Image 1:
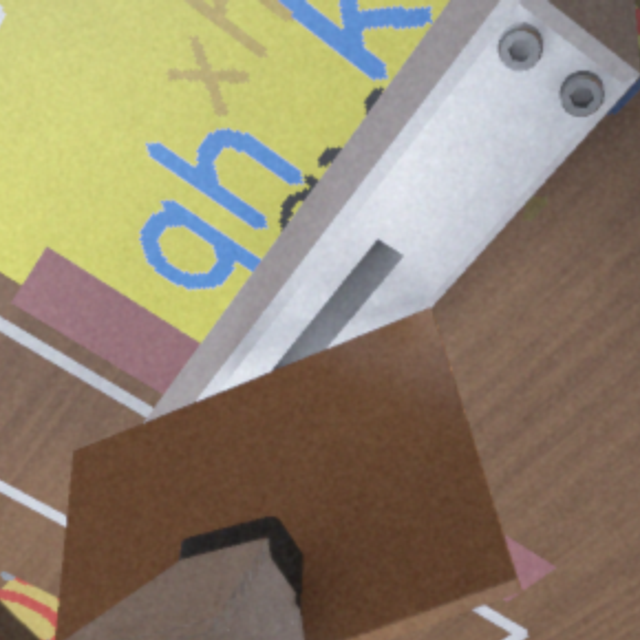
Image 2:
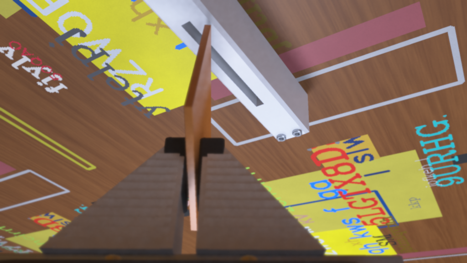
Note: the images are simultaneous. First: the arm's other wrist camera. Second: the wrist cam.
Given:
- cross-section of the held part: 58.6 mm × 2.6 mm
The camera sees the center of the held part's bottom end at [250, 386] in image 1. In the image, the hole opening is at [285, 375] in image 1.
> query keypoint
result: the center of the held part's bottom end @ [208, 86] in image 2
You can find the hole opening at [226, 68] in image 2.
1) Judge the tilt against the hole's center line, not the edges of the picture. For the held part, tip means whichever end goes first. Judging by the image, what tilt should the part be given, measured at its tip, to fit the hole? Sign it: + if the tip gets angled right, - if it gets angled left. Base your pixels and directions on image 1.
12°

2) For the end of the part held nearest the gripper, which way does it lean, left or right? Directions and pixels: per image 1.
right

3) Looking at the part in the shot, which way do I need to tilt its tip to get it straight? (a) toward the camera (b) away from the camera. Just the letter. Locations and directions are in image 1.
a

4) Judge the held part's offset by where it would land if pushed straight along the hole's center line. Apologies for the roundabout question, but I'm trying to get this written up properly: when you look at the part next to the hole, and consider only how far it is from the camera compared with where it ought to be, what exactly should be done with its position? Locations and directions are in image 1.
Move it farther from the camera

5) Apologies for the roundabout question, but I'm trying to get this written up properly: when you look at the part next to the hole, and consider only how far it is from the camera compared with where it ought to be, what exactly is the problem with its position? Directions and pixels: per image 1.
It's too close to the camera

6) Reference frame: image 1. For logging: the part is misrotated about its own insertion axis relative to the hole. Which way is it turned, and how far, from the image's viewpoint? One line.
clockwise 35 degrees
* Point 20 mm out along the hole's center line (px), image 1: [262, 460]
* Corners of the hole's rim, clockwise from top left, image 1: [377, 238], [404, 255], [210, 486], [187, 473]
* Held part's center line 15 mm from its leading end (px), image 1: [256, 447]
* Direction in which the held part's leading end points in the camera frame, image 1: [-0.13, -0.67, 0.73]
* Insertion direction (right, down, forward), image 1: [0.11, -0.72, 0.68]
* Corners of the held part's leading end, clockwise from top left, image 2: [204, 24], [211, 24], [211, 136], [206, 135]
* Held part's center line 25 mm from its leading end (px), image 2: [202, 119]
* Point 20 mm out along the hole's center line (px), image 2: [222, 101]
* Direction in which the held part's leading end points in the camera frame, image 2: [0.05, -0.63, 0.77]
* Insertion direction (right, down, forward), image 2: [0.07, -0.81, 0.58]
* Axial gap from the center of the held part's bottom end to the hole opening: 11.4 mm
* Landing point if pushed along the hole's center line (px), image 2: [211, 68]
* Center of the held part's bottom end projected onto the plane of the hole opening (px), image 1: [264, 340]
